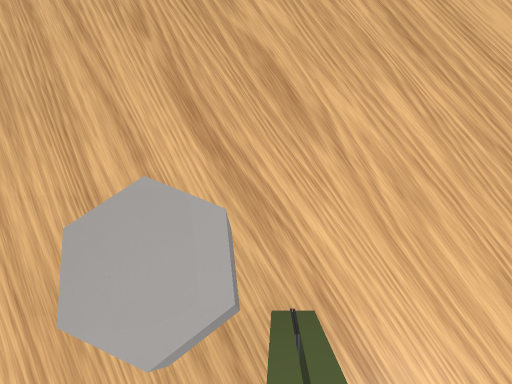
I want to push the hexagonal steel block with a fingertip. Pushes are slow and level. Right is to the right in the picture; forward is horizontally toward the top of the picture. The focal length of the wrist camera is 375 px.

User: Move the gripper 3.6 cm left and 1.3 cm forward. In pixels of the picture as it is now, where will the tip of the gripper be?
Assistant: [189, 285]

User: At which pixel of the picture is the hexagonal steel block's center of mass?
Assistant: [156, 271]

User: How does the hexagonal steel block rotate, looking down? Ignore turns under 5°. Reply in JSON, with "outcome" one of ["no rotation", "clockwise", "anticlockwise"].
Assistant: {"outcome": "no rotation"}

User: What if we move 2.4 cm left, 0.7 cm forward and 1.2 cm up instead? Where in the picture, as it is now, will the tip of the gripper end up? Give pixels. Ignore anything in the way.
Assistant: [217, 300]
